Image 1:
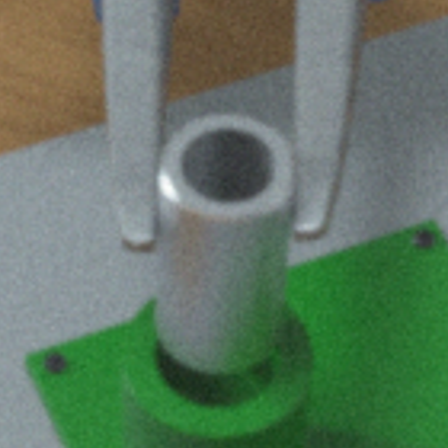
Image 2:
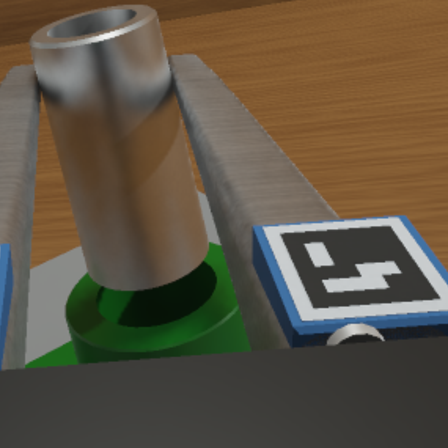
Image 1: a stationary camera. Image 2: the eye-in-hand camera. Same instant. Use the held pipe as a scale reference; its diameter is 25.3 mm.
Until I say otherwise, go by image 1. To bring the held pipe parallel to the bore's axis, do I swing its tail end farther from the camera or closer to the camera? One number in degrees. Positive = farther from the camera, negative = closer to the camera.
0
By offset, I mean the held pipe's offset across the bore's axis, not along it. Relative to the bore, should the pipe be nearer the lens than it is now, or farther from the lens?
Nearer
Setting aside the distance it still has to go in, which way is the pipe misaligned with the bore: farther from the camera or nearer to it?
Farther
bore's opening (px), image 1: (217, 355)
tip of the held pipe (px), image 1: (218, 320)
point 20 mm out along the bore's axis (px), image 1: (220, 297)
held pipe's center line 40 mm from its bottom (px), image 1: (226, 197)
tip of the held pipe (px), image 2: (147, 253)
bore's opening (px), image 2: (155, 288)
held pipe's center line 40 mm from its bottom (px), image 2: (102, 69)
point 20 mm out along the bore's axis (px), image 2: (134, 200)
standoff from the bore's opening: 0.0091 m
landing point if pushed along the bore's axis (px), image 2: (157, 293)
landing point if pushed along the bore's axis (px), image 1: (217, 346)
